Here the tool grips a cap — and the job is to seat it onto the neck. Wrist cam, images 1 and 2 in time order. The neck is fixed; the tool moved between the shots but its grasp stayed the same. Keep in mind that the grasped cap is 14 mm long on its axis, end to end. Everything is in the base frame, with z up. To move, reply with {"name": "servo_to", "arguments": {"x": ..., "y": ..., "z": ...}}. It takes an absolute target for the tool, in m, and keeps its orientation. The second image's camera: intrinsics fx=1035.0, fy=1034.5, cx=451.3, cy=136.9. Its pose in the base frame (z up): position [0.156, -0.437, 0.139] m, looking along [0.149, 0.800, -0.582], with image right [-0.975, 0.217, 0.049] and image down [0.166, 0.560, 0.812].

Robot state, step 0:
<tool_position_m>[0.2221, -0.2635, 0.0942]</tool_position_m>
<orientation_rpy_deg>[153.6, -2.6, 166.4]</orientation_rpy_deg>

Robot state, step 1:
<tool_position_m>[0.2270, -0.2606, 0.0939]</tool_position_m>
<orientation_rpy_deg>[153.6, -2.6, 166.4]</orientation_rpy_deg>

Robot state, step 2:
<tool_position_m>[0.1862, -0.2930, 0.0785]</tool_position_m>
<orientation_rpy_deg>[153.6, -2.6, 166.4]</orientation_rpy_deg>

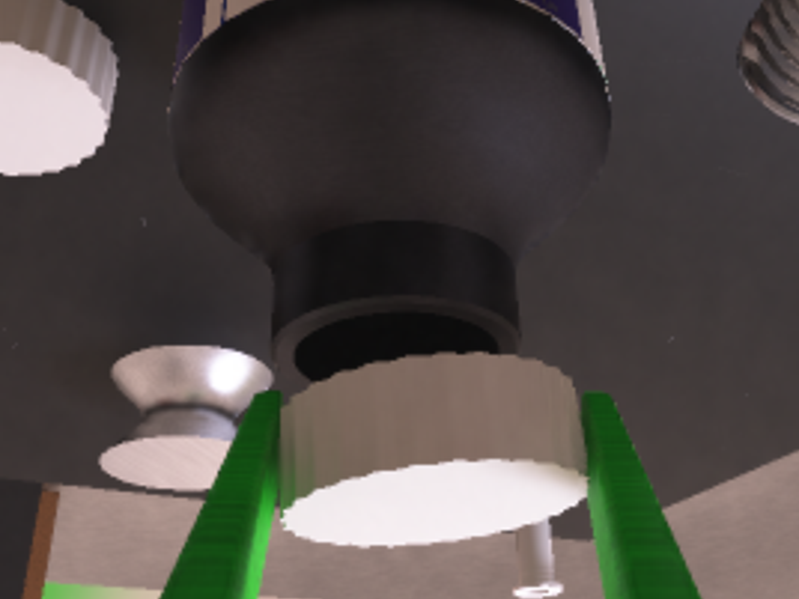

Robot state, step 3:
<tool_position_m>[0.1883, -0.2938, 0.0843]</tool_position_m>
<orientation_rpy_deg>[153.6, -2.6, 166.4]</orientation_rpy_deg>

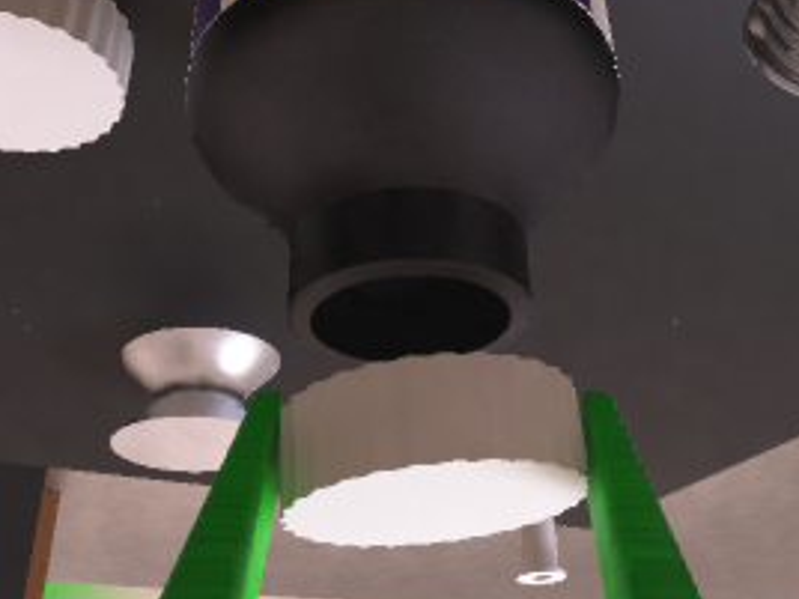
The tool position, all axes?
[0.1883, -0.2938, 0.0843]
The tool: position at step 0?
[0.2221, -0.2635, 0.0942]
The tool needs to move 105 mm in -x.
{"name": "servo_to", "arguments": {"x": 0.0833, "y": -0.2938, "z": 0.0843}}
